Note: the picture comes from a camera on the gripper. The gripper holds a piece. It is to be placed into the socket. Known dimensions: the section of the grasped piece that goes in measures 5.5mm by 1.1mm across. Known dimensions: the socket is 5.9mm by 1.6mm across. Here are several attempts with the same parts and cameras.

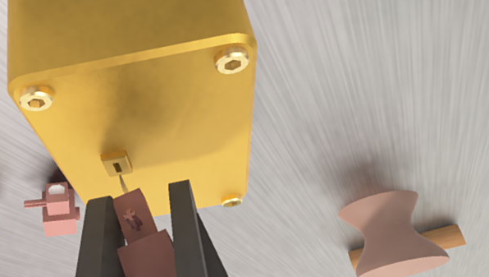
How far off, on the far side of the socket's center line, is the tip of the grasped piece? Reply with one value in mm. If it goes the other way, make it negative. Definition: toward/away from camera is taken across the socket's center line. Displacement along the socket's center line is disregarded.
4.2
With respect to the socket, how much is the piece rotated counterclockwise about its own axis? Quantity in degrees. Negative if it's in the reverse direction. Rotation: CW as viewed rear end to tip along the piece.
3
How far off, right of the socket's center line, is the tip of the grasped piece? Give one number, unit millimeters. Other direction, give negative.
0.6
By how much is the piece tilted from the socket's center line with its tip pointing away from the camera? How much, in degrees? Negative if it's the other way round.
1
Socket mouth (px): (117, 167)
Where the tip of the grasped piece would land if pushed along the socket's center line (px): (120, 174)
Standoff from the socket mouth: 0.7 mm

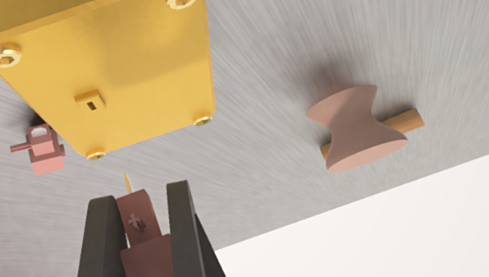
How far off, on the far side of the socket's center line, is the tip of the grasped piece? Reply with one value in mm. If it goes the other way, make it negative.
0.9
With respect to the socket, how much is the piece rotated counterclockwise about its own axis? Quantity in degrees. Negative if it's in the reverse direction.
0
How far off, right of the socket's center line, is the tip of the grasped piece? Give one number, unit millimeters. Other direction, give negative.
3.8
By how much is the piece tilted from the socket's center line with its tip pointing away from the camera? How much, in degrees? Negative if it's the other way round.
3
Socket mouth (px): (91, 106)
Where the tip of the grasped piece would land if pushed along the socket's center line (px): (106, 103)
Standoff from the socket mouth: 20.2 mm

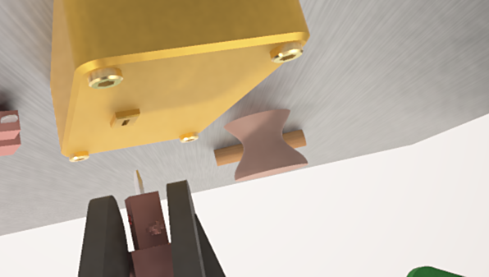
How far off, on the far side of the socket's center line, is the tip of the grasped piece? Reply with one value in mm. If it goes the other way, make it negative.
0.0
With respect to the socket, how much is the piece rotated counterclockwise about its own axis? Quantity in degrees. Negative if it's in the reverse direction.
0
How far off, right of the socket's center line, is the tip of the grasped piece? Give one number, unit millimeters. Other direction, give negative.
0.1
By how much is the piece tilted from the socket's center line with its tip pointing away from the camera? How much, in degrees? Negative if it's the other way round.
0
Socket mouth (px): (125, 122)
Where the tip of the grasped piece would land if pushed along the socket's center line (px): (126, 122)
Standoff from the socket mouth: 12.5 mm

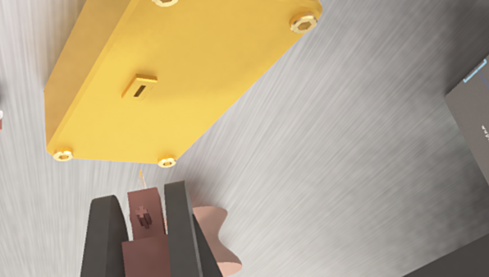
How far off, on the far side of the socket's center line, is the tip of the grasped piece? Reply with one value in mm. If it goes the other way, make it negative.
1.9
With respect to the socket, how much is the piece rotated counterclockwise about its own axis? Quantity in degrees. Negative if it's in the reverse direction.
32
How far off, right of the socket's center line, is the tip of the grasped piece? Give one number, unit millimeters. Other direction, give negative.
-2.8
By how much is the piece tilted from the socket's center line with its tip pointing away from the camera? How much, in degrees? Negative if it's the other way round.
0
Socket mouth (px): (139, 91)
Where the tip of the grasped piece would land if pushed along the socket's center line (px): (129, 96)
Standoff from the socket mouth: 22.8 mm

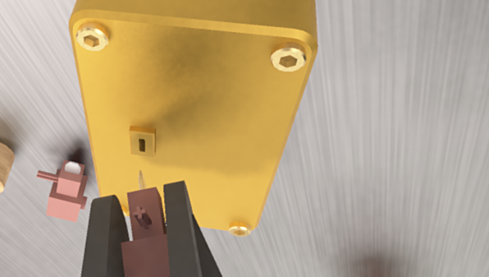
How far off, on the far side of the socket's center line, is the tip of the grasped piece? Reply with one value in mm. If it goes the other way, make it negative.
6.6
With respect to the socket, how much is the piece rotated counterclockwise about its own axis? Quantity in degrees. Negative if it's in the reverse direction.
10
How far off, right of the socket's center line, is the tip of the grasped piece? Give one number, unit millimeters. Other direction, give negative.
1.0
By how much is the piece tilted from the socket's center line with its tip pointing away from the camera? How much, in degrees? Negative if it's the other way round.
-4
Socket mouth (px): (142, 145)
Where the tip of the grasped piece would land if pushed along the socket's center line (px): (143, 159)
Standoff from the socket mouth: 3.7 mm

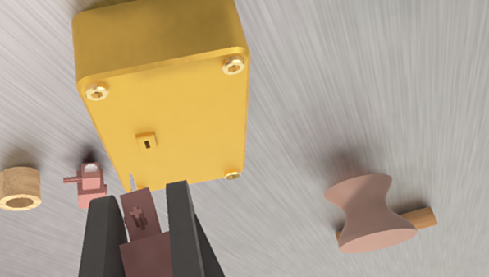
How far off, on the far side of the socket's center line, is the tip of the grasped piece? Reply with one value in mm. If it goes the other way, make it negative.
-33.2
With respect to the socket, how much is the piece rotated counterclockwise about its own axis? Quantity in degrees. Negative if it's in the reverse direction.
0
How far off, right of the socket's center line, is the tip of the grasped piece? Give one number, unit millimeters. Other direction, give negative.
-5.9
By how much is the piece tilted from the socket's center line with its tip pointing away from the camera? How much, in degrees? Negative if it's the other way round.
1
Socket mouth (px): (147, 144)
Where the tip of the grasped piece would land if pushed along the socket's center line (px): (120, 94)
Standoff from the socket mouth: 24.1 mm

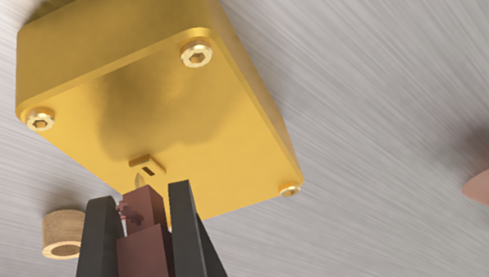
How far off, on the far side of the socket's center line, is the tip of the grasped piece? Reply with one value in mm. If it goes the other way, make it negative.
-4.7
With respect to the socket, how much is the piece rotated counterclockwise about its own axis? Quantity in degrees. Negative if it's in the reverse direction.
1
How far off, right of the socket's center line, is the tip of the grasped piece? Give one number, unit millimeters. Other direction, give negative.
-2.3
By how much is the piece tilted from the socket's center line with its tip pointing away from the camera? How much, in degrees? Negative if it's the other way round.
6
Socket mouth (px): (148, 171)
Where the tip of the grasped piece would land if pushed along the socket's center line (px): (138, 164)
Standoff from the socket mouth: 3.3 mm
